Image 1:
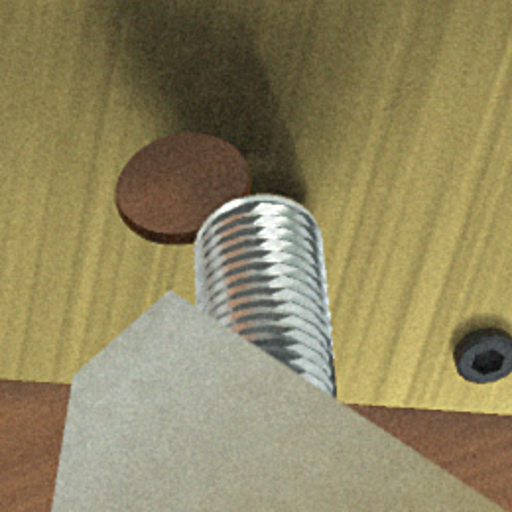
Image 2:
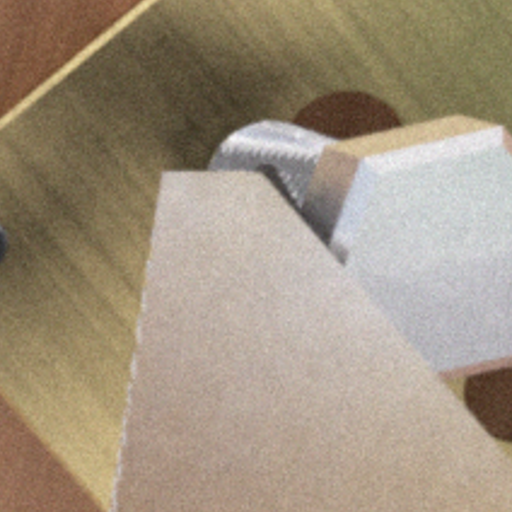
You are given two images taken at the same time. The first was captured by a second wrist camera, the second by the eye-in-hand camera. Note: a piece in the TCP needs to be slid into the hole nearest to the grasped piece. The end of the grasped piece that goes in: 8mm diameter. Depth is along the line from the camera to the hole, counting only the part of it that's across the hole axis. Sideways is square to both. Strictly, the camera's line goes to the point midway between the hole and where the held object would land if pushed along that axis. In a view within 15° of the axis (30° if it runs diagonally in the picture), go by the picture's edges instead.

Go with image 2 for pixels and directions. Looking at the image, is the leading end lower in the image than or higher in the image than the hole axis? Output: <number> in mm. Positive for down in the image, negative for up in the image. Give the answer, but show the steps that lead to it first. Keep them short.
Leading end at (263, 180), hole at (342, 153)
Gap along the axis ≈ 1.6 mm
Pushed straight in, it lands at (256, 175)
Its miss has a component of 21.7 px down in the image
Scale that way ≈ 14.8 px/mm
Offset = 21.7 / 14.8 = 1.5 mm
=> 1.5
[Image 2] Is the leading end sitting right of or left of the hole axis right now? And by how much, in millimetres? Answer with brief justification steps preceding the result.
Leading end at (263, 180), hole at (342, 153)
Gap along the axis ≈ 1.6 mm
Pushed straight in, it lands at (256, 175)
Its miss has a component of 83.6 px left
Scale that way ≈ 15.07 px/mm
Offset = 83.6 / 15.07 = 5.5 mm
=> Left, 5.5 mm
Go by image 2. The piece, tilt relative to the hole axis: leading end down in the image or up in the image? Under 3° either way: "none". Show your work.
Leading end at (263, 180)
30 mm back along its center line: (445, 258)
If it were straight, that would be at (439, 309)
The difference has a component of 50.9 px up in the image
At about 18.71 px/mm, that's 50.9 / 18.71 = 2.7 mm
Its back end leans asin(2.7 / 30) = 5° that way, so its leading end points down in the image
=> Down
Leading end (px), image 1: (257, 240)
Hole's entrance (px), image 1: (182, 190)
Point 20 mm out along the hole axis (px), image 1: (211, 366)
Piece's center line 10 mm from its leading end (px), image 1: (262, 334)
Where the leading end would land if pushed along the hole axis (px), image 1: (254, 228)
